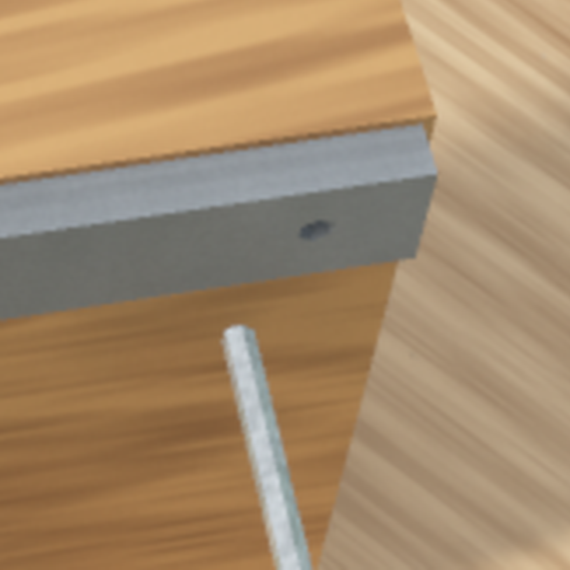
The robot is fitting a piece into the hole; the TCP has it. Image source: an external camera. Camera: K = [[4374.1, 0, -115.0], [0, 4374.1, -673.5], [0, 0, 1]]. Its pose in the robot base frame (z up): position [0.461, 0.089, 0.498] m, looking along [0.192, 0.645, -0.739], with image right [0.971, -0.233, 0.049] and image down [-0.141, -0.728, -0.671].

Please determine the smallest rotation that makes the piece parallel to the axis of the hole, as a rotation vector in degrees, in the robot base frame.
[10, 0, 4]
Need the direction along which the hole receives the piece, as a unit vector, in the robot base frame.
[0.04, 1.00, 0.00]
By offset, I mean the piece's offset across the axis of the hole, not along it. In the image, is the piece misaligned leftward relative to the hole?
Yes
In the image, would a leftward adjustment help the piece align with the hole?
No
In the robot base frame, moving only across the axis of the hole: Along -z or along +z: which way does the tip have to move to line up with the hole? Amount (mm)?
-z, 8.5 mm
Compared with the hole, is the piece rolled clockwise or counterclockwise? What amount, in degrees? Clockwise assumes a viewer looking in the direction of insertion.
Unclear from this view: probably between 15° clockwise and 33° counterclockwise. A closer look or another angle would help.
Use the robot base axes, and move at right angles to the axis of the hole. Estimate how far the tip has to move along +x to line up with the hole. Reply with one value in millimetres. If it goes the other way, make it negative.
13.0
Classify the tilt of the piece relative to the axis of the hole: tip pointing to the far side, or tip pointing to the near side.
far side
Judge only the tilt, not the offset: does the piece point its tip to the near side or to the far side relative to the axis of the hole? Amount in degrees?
far side, 11°
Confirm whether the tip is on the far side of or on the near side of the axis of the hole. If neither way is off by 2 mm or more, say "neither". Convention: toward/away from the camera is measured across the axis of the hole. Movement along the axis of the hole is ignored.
near side
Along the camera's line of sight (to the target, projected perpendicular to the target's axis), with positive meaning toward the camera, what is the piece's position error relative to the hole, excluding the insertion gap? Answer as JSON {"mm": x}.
{"mm": 11.5}
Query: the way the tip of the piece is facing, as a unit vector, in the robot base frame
[0.11, 0.98, -0.17]
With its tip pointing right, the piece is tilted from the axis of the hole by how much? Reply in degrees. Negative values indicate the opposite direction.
1
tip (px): [237, 334]
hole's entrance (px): [316, 230]
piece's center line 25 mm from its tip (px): [288, 544]
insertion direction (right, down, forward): [-0.19, -0.73, 0.65]
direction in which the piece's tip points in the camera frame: [-0.13, -0.61, 0.78]
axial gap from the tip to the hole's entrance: 14.7 mm
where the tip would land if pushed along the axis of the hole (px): [202, 205]
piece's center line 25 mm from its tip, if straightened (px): [301, 566]
